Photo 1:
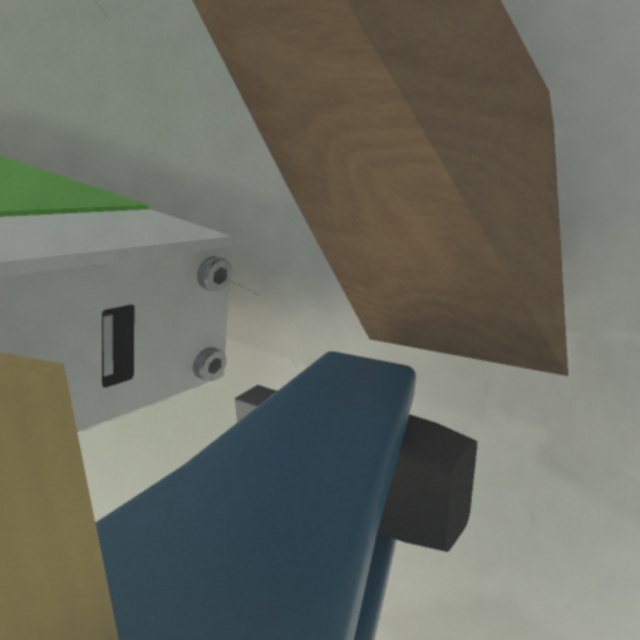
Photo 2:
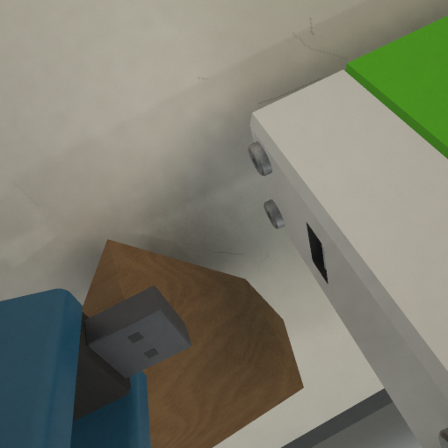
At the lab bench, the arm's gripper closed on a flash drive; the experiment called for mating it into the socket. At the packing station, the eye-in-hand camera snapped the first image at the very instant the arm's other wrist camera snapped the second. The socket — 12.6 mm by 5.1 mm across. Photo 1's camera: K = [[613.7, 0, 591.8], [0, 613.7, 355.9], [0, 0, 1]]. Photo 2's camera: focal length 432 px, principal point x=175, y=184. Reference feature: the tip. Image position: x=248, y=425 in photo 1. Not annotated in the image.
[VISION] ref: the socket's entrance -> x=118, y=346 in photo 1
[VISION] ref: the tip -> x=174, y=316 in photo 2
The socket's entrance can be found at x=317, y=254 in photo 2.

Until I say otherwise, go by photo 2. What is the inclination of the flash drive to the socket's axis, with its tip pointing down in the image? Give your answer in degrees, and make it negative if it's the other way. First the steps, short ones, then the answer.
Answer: Tip at x=174, y=316
10 mm back along its center line: x=116, y=345
If it were straight, that would be at x=114, y=343
The difference has a component of 1.9 px down in the image
At about 6.82 px/mm, that's 1.9 / 6.82 = 0.3 mm
Its back end leans asin(0.3 / 10) = 2° that way, so its tip points up in the image
=> -2

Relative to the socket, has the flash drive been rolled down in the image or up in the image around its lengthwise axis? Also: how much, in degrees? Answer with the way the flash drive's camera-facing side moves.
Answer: Up, 8°

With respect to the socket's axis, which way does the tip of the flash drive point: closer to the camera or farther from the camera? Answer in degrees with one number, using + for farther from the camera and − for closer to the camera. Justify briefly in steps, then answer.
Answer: If it were straight, the flash drive would be seen about 99° from end-on
It's seen about 101° from end-on
Its back end leans 101 - 99 = 2° farther from the camera, so its tip points closer to the camera
=> -2

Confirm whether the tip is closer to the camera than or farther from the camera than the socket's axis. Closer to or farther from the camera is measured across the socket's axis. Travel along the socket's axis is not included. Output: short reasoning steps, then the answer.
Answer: Photo 2: tip at x=174, y=316, socket at x=317, y=254
Photo 1: tip at x=248, y=425, socket at x=118, y=346
Let g be the gap along the axis, d the offset away from photo 2's camera, and s the offset downward in photo 2
s ≈ -0.6 mm
In photo 2 it looks 23.1 mm out along the axis: 0.98 g + 0.19 d = 23.1
In photo 1 it looks 4.0 mm across the axis (down is positive): -0.99 d + 0.1 s = 4.0
Solving: g = 24.4 mm, d = -4.1 mm
=> Closer
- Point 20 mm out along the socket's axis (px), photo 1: x=232, y=388
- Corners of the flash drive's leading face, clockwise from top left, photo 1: x=232, y=397, x=257, y=383, x=263, y=451, x=240, y=467
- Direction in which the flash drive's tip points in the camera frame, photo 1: [-0.95, -0.27, 0.16]
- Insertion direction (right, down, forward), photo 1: [-0.94, -0.31, 0.14]
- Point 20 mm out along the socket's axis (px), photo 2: x=203, y=307
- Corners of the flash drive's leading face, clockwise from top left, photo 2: x=154, y=283, x=185, y=323, x=192, y=346, x=161, y=308
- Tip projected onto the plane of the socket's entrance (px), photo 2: x=320, y=248
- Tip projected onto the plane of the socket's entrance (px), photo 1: x=109, y=372

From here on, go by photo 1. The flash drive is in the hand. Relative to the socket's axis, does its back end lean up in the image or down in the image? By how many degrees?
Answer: Up, 2°

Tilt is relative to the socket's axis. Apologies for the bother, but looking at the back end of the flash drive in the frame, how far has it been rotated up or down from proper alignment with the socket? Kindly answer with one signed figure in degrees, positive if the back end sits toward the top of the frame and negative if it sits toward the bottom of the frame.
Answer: +2°
